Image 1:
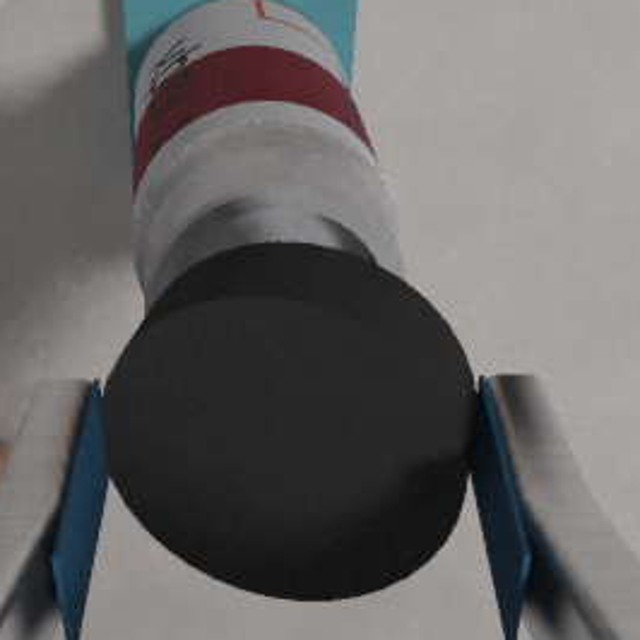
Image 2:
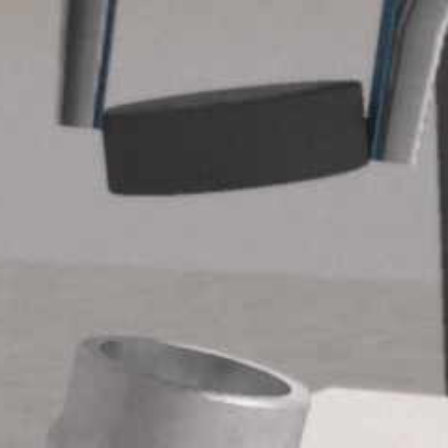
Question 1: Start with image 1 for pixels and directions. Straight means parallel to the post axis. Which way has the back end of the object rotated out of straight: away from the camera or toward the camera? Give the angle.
Toward the camera, 5°
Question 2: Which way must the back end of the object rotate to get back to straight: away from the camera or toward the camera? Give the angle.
Away from the camera, 5°
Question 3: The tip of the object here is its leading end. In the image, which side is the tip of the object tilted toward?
Right
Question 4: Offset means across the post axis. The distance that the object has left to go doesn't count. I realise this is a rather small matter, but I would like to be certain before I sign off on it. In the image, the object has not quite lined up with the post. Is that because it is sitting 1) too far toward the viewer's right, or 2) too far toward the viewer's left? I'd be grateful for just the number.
1
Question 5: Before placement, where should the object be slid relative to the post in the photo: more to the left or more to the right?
It should be slid more to the left.
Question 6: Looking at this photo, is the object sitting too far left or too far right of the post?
It's sitting too far right.
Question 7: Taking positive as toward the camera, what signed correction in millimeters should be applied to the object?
-7.9 mm
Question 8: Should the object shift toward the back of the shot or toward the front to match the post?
Toward the back
